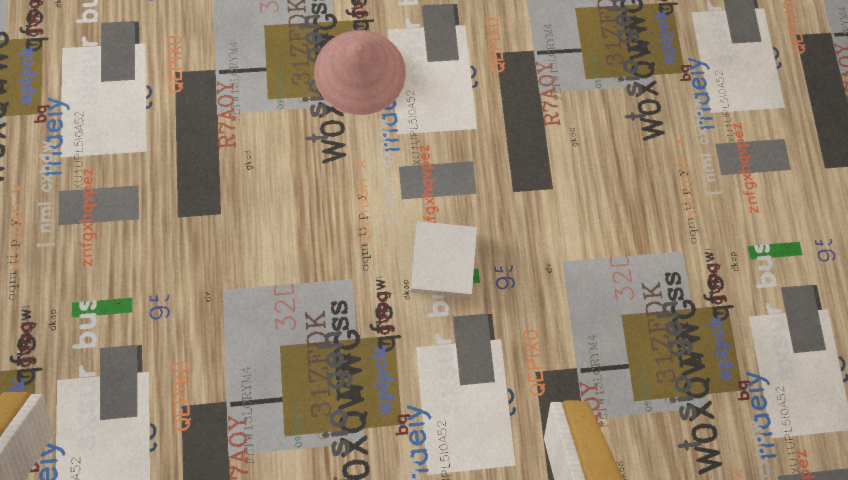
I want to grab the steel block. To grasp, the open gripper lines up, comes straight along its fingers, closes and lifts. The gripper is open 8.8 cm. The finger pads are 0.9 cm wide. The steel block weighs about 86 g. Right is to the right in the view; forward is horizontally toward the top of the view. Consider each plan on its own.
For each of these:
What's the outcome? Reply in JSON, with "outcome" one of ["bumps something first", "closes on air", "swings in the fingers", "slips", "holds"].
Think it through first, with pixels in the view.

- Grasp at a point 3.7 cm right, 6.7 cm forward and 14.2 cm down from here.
Open fingertips: (336, 222) and (547, 228)
Their height above the table: 2.5 cm
Way in: clear.
Between the pads: nothing. They close 1.0 cm short of it.
Answer: {"outcome": "closes on air"}

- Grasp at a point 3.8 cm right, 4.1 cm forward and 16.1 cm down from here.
Open fingertips: (340, 291) and (542, 295)
Their height above the table: 0.7 cm
Way in: clear.
The fingers overlap it by 0.7 cm from their tips.
Width at the pads: 2.5 cm
Once gripped, the pads press on it head-on.
Weight: about 86 g
Center of mass: (442, 260)
The pads can hold that.
Answer: {"outcome": "holds"}

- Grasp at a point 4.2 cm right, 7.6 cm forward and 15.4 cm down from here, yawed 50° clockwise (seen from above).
Open fingertips: (389, 136) and (517, 290)
Their height above the table: 1.4 cm
Way in: clear.
The fingers overlap it by 0.5 cm from their tips.
They meet a corner or a slope.
That's too steep for friction to hold.
Answer: {"outcome": "slips"}

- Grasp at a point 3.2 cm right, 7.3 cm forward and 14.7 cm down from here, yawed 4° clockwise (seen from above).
Open fingertips: (325, 204) and (532, 224)
Their height above the table: 2.1 cm
Way in: clear.
Between the pads: nothing. They close 0.5 cm to the side of it.
Answer: {"outcome": "closes on air"}

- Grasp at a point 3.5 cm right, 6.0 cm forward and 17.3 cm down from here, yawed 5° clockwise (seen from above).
Open fingertips: (337, 245) and (528, 267)
Their height above the table: -0.5 cm
Way in: a finger hits the table at (542, 289).
Answer: {"outcome": "bumps something first"}

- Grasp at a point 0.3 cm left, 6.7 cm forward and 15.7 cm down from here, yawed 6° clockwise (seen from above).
Open fingertips: (247, 219) and (449, 246)
Their height above the table: 1.1 cm
Way in: a finger hits the steel block at (462, 265).
Answer: {"outcome": "bumps something first"}
